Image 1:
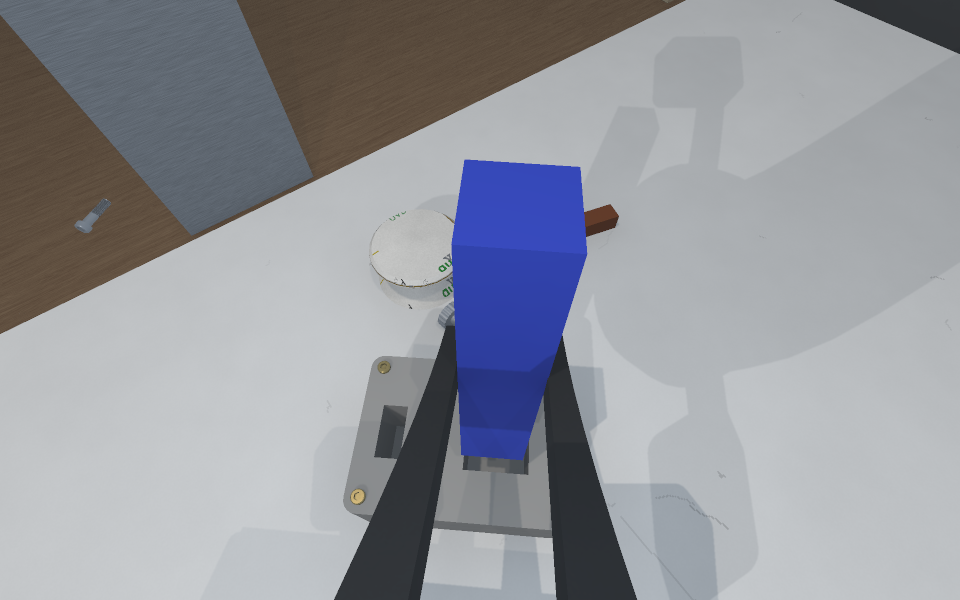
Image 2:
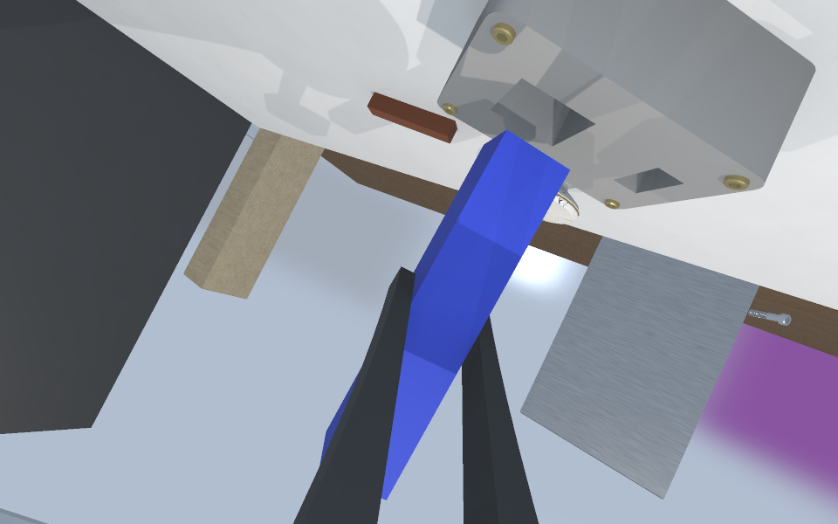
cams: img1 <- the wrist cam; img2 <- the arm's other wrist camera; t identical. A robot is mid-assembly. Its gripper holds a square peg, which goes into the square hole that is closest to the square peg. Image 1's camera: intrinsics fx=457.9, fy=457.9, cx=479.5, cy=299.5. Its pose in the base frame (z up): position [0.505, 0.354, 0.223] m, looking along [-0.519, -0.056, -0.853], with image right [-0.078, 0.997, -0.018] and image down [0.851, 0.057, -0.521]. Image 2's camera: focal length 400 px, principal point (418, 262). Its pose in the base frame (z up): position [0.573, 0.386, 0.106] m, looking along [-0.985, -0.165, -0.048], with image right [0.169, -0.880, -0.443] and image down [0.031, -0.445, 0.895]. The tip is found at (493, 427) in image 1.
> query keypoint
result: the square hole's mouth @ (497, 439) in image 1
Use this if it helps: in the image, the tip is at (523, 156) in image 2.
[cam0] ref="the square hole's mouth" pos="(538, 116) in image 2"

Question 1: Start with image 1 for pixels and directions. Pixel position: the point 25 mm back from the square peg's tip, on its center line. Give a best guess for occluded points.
(497, 399)
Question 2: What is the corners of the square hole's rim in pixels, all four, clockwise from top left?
(468, 405), (529, 410), (528, 474), (462, 469)
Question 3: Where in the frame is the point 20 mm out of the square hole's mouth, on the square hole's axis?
(498, 423)
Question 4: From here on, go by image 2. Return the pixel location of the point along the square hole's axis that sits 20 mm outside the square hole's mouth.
(509, 175)
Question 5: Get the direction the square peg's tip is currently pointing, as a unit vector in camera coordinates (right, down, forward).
[0.48, -0.88, -0.02]
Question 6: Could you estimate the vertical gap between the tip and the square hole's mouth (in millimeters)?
12.6
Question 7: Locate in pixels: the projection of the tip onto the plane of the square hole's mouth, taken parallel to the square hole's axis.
(541, 119)
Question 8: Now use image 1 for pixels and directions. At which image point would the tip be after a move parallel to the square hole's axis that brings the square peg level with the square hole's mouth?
(493, 437)
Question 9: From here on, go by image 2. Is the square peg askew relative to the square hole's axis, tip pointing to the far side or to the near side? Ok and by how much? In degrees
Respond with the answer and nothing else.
4 deg to the near side
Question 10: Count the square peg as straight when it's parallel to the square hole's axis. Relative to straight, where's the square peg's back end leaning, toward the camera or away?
It's leaning away from the camera.
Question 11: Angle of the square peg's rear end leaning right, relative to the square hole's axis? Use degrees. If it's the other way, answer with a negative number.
-3
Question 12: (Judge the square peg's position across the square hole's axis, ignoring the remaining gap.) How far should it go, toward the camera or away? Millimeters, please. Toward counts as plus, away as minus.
+1.0 mm
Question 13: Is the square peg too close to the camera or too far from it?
Too far
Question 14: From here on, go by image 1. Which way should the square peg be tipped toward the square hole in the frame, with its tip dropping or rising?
rising
